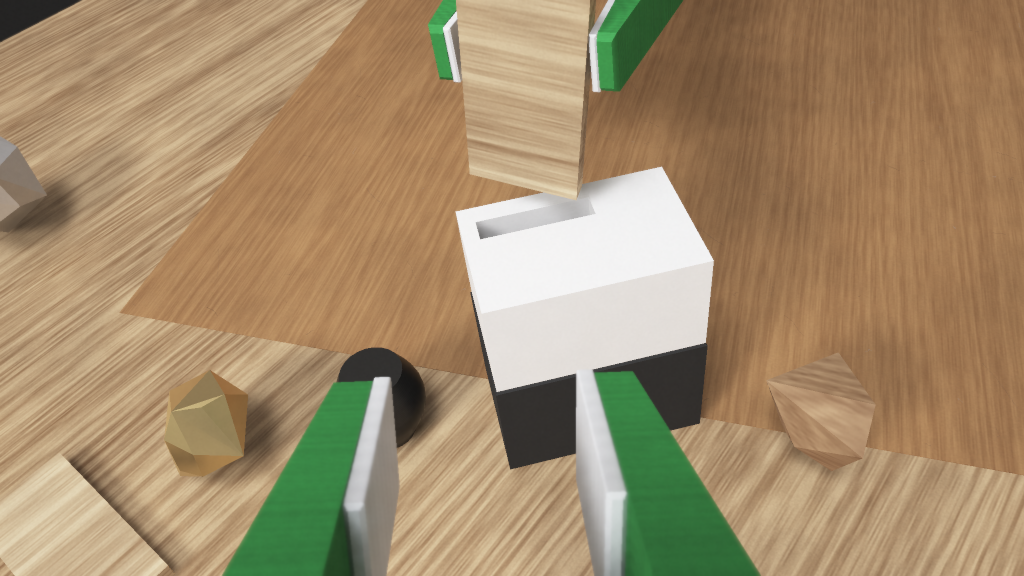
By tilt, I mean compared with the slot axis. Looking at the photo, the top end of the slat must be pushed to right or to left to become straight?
left
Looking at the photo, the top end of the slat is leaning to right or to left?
right
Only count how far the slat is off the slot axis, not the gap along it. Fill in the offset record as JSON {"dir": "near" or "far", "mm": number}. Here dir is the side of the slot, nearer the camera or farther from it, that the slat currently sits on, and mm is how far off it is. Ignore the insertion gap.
{"dir": "far", "mm": 7.1}
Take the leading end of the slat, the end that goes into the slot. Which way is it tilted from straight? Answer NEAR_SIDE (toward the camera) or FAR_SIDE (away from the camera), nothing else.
FAR_SIDE
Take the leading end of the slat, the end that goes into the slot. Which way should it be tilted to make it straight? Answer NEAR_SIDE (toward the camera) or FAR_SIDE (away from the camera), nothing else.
NEAR_SIDE
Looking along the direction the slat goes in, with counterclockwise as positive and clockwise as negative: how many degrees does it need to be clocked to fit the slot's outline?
32°
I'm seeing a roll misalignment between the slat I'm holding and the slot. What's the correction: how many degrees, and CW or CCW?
32° CCW
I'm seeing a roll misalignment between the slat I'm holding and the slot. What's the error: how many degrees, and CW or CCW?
32° CW
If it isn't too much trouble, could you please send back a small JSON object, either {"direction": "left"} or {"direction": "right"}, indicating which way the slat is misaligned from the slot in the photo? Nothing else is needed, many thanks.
{"direction": "left"}
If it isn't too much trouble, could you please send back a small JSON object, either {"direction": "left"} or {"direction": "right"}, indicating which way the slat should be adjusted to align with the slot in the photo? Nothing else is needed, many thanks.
{"direction": "right"}
